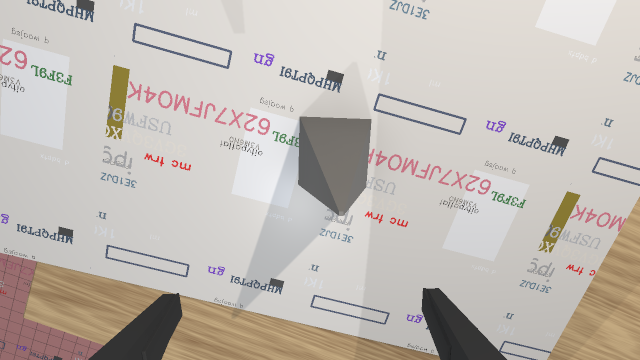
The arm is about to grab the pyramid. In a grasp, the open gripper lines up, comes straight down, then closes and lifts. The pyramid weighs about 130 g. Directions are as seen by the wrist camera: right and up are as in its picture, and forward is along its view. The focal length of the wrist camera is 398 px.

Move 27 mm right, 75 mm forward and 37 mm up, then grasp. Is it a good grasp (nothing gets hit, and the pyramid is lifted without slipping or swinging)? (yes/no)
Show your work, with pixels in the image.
Open fingertips: (273, 198) and (435, 194)
Their height above the table: 101 mm
Way in: clear.
The fingers overlap it by 24 mm from their tips.
Width at the pads: 14 mm
Once gripped, the pads press on it about 10° from head-on.
Weight: about 130 g
Center of mass: (335, 163), 0 mm horizontally from the middle of where it's gripped
The pads can hold that.
Answer: yes

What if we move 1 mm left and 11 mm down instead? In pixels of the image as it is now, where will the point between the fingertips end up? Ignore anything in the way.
(298, 330)
